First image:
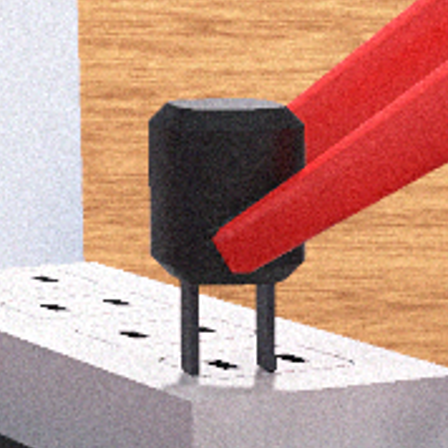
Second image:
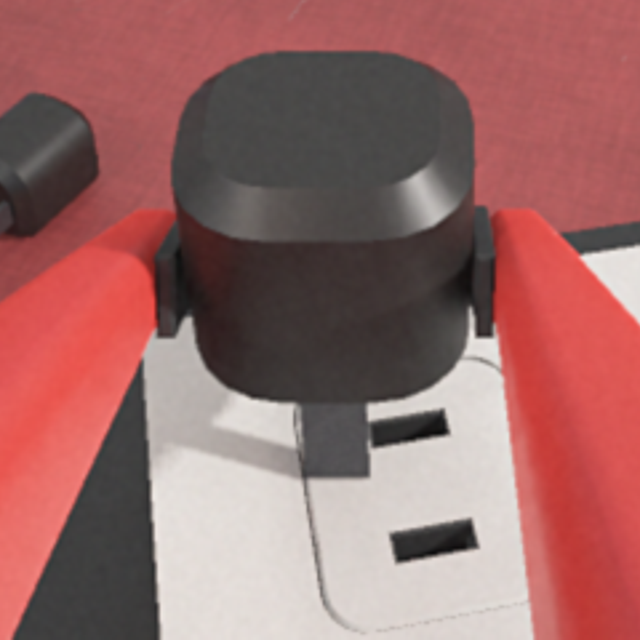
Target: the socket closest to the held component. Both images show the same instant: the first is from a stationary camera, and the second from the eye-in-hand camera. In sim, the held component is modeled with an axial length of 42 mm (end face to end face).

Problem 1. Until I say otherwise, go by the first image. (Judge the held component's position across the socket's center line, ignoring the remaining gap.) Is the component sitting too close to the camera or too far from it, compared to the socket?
Too close

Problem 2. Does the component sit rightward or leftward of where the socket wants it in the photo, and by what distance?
Leftward, 4.6 mm

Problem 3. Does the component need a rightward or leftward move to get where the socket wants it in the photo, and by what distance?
Rightward, 4.6 mm

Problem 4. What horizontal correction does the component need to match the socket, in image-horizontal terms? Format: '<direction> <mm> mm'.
right 4.6 mm
